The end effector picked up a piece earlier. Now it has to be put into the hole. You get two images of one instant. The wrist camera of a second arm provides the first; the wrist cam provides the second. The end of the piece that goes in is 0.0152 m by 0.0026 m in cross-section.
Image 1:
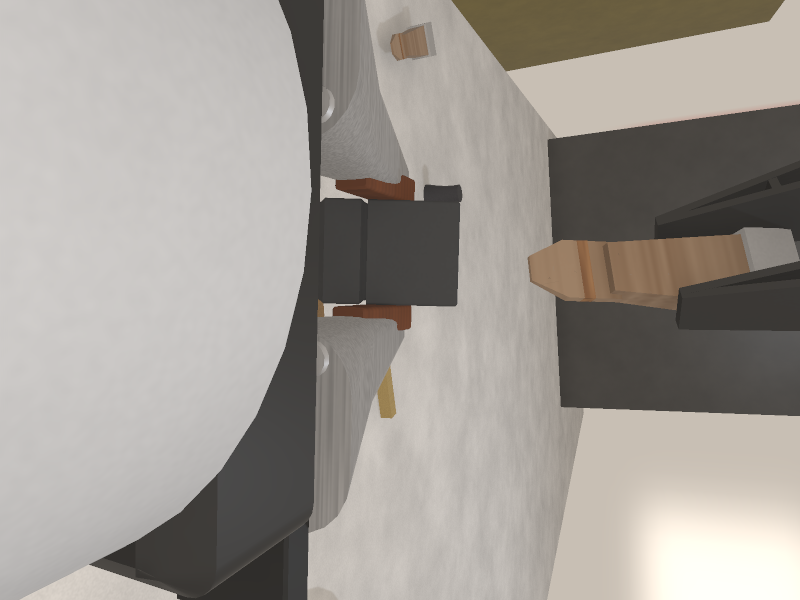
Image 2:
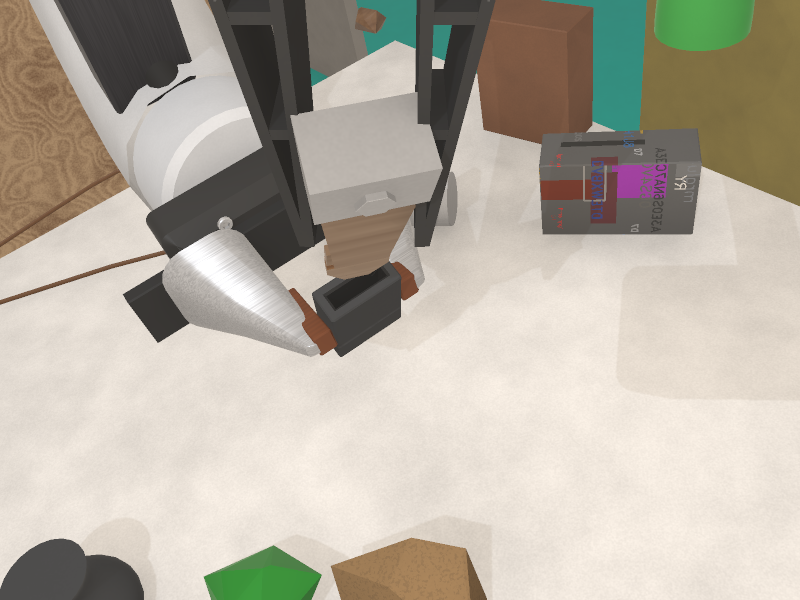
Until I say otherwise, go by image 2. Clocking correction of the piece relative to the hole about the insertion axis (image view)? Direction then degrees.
CCW 21 deg
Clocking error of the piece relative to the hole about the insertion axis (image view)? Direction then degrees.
CW 21 deg
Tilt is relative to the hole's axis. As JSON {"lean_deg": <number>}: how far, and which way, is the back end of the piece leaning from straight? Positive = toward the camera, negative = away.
{"lean_deg": 7}
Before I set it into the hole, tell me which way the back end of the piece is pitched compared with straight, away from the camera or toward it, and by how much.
Toward the camera by 7°
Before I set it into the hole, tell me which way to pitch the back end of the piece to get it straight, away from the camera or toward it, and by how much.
Away from the camera by 7°
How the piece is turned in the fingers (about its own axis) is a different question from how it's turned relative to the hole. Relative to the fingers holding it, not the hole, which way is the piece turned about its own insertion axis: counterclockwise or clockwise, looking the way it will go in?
Counterclockwise
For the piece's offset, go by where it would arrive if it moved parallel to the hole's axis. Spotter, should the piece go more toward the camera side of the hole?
No
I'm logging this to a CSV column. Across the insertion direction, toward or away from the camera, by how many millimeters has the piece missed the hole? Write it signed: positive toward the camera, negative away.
5.7
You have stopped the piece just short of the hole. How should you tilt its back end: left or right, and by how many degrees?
Left, 4°
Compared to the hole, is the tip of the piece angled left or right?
Left.
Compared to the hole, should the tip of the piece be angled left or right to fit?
Right.
